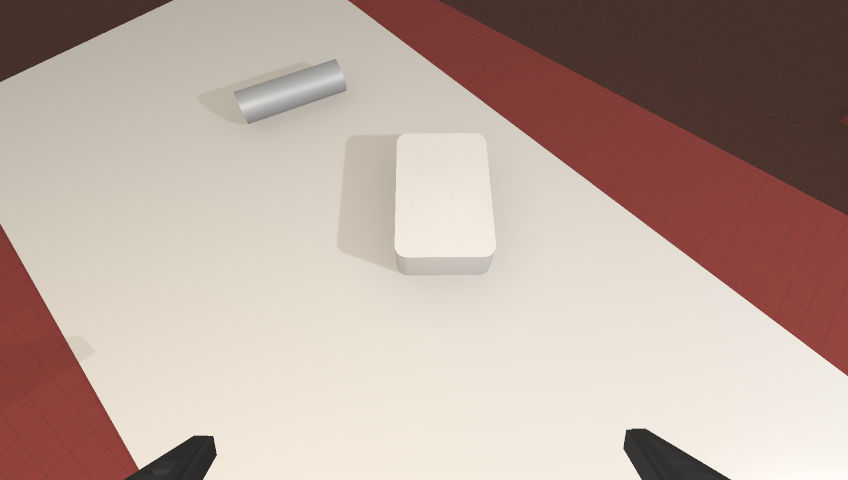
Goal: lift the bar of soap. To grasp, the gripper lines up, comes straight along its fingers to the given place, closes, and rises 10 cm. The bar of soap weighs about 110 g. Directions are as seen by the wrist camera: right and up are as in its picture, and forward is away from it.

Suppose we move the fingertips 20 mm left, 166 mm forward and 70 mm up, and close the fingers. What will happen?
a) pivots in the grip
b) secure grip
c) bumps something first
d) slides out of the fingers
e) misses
c

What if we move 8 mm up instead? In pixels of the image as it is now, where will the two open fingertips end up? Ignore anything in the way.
(215, 412) and (624, 406)

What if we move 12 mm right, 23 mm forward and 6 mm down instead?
(294, 429) and (627, 423)

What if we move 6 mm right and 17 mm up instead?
(241, 372) and (649, 366)
